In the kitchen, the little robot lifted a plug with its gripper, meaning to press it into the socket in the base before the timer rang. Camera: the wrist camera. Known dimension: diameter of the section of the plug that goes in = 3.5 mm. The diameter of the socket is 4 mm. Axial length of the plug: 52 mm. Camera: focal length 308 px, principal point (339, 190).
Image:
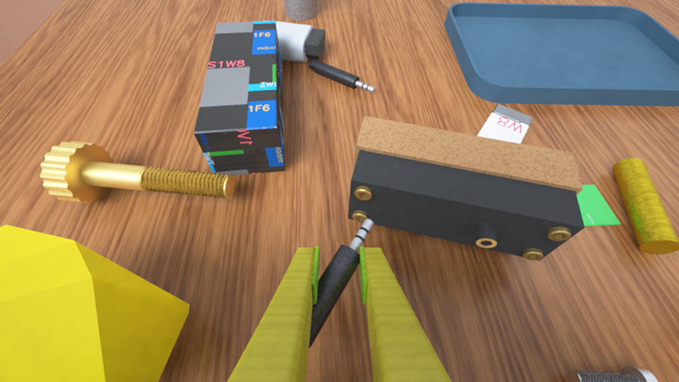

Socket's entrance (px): (486, 243)
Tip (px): (370, 220)
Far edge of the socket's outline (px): (485, 245)
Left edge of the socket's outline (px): (480, 242)
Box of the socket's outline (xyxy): [480, 240, 492, 245]
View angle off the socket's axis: 61 deg
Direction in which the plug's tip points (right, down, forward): [0.52, -0.74, 0.43]
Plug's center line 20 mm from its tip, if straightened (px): (359, 271)
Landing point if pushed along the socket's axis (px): (372, 209)
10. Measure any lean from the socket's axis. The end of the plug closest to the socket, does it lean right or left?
It leans right.
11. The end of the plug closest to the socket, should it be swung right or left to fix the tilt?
It should be swung left.
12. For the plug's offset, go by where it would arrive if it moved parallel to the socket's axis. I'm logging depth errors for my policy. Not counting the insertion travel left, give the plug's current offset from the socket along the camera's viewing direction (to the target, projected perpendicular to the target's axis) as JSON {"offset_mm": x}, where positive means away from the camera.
{"offset_mm": -15.5}
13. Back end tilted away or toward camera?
away
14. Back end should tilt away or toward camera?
toward
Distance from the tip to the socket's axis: 44.5 mm
